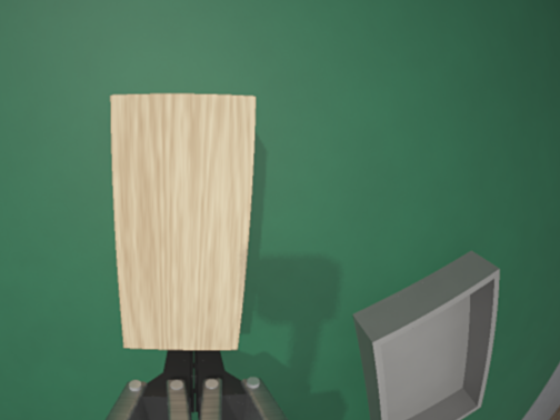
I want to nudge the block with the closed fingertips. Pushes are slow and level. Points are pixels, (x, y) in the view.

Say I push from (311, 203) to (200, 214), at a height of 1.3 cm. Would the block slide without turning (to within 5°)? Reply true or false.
true

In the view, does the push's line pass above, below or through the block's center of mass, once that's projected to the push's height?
Through it

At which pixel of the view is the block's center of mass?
(182, 219)
